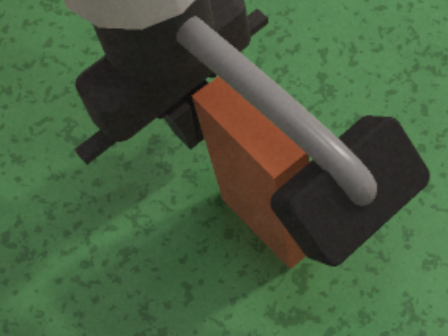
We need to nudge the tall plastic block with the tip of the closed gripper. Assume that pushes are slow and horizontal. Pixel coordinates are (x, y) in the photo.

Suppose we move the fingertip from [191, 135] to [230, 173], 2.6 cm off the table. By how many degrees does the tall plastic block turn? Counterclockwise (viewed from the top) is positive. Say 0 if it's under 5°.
0
